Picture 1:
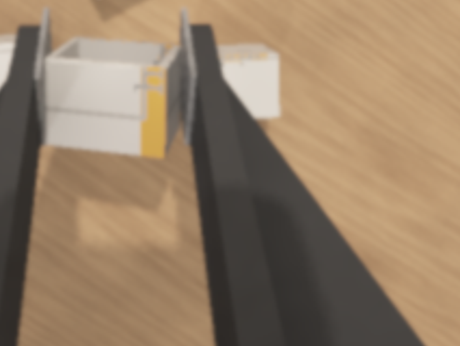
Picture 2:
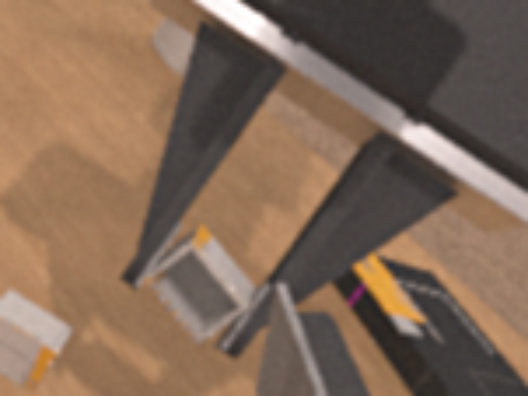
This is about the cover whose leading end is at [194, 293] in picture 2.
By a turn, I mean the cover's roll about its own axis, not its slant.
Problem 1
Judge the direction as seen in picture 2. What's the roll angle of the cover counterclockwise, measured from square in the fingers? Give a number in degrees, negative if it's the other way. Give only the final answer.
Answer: -16
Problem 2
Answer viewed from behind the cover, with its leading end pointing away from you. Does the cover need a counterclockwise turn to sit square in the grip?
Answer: no
